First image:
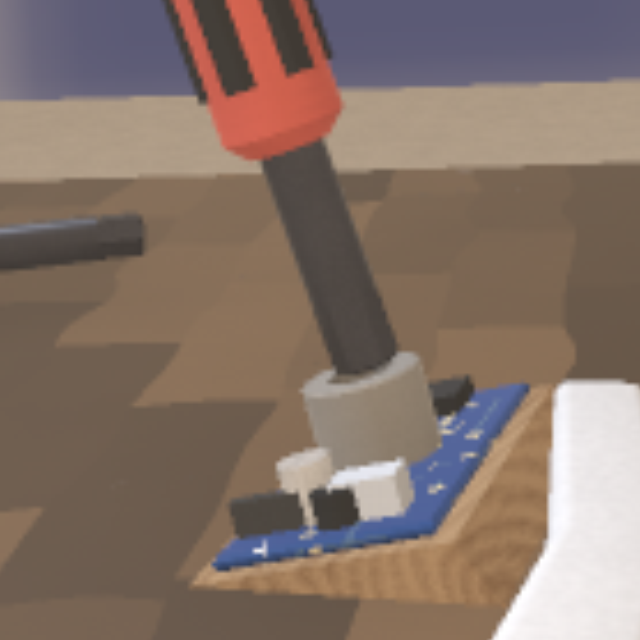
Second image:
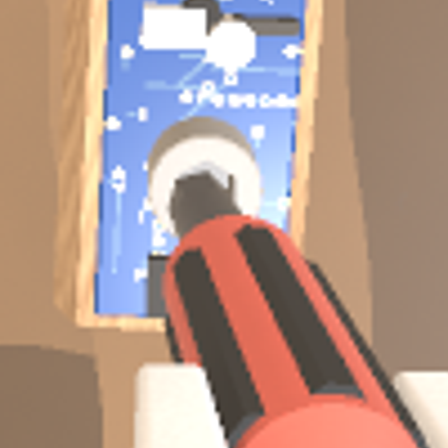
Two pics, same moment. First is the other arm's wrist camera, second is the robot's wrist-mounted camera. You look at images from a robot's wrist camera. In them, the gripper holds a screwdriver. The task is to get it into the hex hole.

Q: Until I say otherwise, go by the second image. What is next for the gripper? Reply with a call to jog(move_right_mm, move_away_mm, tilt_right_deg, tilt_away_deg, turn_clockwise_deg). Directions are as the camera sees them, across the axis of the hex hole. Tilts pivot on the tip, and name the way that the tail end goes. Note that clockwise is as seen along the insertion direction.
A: jog(1.3, -0.8, -4, -1, -12)
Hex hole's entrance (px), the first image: [360, 372]
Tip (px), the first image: [368, 365]
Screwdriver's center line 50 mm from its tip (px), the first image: [251, 38]
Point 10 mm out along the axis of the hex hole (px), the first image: [342, 305]
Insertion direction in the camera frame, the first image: [0.26, 0.96, 0.05]
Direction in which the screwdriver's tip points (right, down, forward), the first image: [0.33, 0.94, 0.04]
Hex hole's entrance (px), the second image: [205, 192]
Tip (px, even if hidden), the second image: [198, 199]
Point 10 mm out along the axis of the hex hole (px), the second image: [209, 211]
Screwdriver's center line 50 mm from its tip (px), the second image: [252, 324]
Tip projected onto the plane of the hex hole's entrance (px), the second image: [198, 198]
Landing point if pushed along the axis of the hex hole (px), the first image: [369, 368]
